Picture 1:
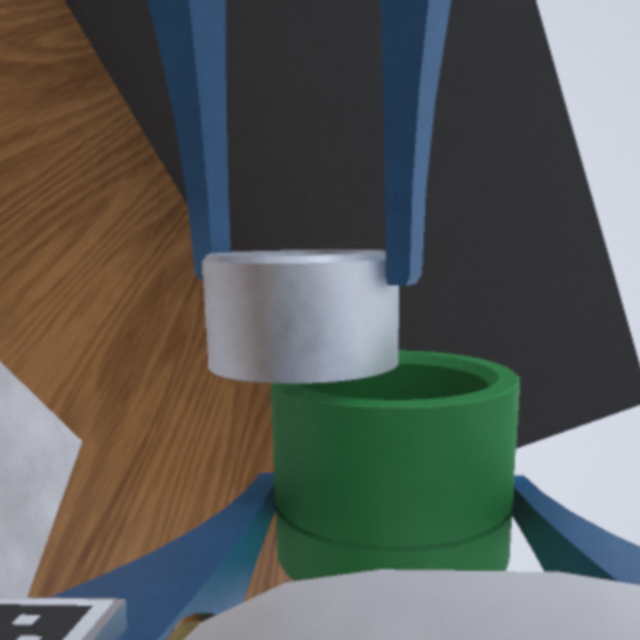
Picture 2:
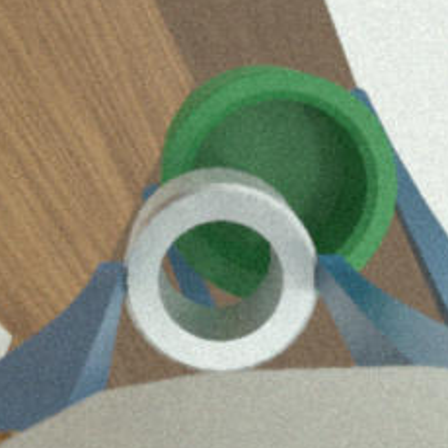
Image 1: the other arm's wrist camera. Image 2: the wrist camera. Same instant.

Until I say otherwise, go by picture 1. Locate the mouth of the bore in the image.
[393, 373]
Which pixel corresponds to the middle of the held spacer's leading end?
[304, 362]
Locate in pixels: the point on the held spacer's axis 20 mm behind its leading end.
[301, 262]
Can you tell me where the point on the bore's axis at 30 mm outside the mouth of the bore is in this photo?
[394, 228]
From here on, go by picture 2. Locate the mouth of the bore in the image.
[278, 190]
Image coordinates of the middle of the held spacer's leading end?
[215, 253]
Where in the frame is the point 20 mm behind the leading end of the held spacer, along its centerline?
[220, 279]
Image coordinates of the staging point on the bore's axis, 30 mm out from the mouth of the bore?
[300, 220]
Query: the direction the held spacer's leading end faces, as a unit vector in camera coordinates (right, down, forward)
[0.02, -0.17, 0.98]
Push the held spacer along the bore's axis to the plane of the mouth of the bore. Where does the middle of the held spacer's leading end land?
[214, 249]
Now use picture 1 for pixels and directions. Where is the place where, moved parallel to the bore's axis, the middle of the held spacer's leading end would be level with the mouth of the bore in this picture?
[304, 380]
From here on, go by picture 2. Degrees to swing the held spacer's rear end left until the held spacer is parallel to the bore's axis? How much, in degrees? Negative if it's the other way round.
-1
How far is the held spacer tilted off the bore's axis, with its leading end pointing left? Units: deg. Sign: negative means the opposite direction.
-1
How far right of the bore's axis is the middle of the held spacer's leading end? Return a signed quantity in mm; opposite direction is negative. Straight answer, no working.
-13.9
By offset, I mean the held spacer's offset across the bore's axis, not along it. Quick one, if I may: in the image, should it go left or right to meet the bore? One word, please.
right
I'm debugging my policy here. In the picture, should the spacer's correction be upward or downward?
Upward
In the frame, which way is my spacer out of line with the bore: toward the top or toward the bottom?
bottom
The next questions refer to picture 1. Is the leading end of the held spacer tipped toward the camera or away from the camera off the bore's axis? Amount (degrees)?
Toward, 1°
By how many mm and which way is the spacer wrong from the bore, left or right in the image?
18.5 mm left
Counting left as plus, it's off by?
18.5 mm
